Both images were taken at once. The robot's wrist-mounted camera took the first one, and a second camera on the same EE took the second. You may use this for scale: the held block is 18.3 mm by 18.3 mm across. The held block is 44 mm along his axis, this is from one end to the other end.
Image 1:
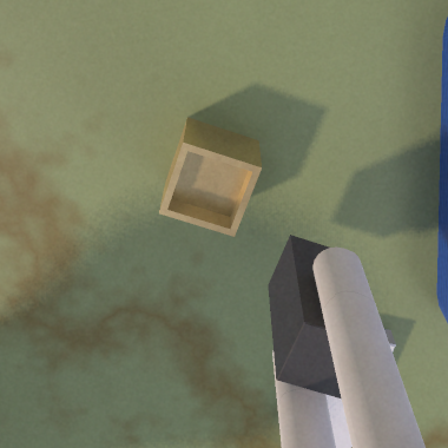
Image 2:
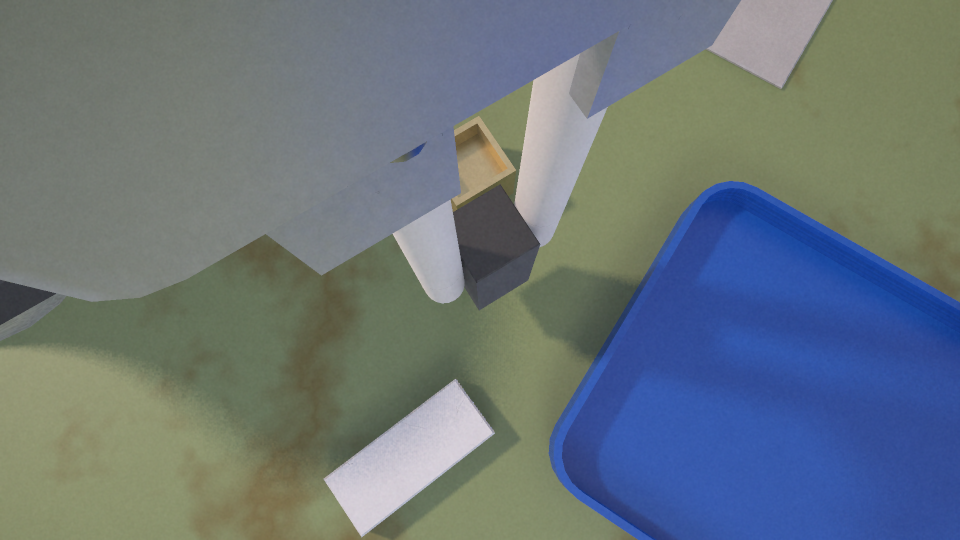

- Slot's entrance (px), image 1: [209, 191]
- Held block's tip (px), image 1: [307, 268]
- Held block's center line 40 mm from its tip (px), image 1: [323, 352]
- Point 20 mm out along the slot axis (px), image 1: [207, 223]
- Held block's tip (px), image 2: [488, 271]
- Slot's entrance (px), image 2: [467, 160]
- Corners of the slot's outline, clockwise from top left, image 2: [428, 151], [477, 123], [507, 168], [458, 197]
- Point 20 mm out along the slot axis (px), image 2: [465, 133]
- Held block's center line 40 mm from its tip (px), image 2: [488, 236]
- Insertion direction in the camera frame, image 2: [0.01, 0.22, 0.98]
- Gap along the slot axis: 0.2 mm
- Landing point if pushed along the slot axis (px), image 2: [488, 271]
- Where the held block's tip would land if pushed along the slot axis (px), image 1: [307, 268]
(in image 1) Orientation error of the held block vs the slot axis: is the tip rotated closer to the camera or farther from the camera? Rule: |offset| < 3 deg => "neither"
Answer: neither
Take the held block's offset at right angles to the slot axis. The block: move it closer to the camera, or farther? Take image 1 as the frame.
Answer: Closer
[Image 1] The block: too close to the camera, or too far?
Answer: Too far
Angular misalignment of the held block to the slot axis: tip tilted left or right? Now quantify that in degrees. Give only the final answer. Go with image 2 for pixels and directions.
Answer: 0 deg
